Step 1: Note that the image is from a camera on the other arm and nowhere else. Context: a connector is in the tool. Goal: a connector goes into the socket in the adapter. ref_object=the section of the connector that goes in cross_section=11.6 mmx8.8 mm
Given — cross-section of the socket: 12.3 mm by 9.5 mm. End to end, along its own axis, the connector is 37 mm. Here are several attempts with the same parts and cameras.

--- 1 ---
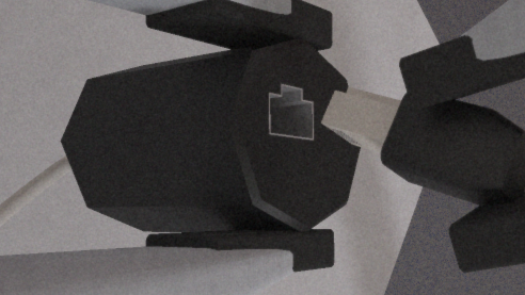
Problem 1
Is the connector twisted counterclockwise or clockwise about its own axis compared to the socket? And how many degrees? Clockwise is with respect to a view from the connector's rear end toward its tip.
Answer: 16° clockwise

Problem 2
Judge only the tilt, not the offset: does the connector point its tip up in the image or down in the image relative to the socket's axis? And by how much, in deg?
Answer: 17° up
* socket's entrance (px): (292, 117)

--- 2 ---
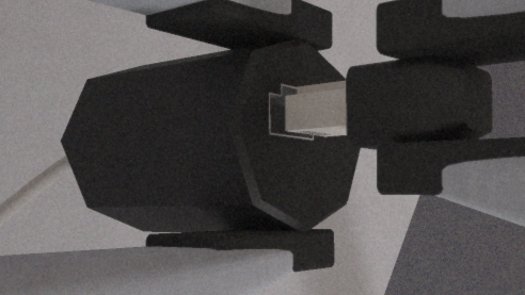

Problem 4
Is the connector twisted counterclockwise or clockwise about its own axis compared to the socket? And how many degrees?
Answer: 0°

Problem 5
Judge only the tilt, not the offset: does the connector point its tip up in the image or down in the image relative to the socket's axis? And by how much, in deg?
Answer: 0°
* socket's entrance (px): (292, 117)

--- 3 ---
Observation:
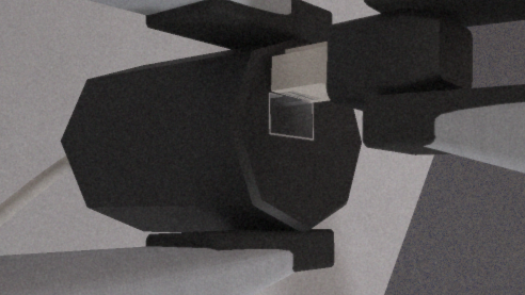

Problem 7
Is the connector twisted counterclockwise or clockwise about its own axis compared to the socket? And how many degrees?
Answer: 3° clockwise

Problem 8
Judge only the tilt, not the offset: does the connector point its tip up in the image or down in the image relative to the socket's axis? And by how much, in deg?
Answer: 1° down
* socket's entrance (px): (292, 117)

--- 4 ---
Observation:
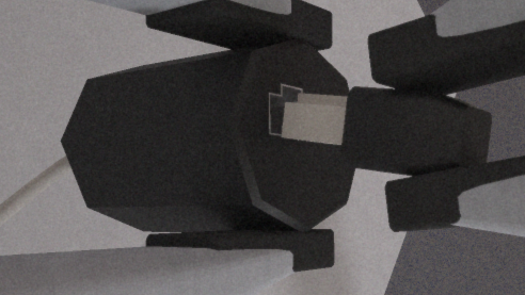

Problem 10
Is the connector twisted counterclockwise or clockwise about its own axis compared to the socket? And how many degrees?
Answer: 0°

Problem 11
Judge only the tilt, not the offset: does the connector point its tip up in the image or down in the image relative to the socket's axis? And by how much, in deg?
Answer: 9° up
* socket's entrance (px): (292, 117)

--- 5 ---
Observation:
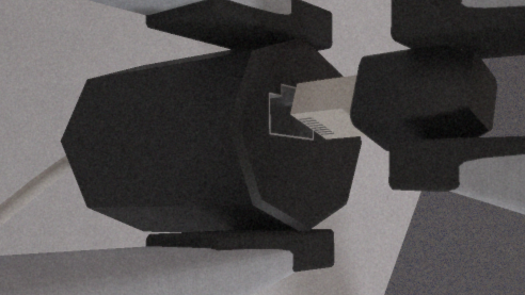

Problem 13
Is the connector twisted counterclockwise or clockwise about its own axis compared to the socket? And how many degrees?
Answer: 19° clockwise

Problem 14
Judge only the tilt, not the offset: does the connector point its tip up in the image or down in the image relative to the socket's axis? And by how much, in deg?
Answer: 0°
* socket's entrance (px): (292, 117)
